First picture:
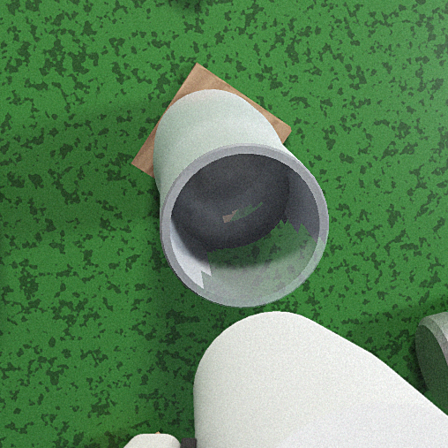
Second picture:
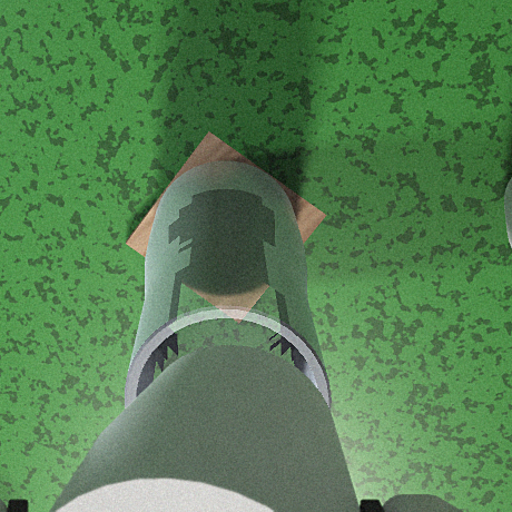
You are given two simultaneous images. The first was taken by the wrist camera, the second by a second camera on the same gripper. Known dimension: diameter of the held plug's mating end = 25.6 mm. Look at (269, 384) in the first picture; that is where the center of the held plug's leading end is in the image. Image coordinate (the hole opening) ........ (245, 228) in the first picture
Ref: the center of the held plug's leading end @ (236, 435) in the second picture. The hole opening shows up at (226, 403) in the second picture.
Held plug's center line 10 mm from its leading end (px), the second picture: (223, 485)
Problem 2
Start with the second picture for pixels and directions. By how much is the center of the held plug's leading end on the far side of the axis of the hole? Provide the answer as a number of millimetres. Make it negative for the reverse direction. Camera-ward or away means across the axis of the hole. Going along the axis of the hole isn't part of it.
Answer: -13
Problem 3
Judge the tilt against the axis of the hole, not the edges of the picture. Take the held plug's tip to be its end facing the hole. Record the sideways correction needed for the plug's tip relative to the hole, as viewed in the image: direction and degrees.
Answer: Left, 8°
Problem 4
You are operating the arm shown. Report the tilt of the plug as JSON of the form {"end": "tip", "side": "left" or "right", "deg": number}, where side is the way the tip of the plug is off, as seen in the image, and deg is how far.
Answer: {"end": "tip", "side": "right", "deg": 8}
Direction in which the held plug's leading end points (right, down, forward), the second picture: [0.25, -0.25, 0.93]
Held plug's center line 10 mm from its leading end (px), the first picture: (291, 421)
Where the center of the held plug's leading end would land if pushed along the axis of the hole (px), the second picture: (232, 321)
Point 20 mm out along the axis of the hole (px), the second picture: (227, 476)
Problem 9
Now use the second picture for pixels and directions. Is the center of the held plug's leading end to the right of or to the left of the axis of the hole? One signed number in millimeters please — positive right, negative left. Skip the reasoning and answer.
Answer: +1
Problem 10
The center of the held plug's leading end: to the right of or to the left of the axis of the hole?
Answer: Right
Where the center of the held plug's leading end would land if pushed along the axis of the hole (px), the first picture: (243, 297)
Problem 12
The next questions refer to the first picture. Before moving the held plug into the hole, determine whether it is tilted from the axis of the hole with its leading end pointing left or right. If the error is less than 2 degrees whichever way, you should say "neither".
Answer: Left
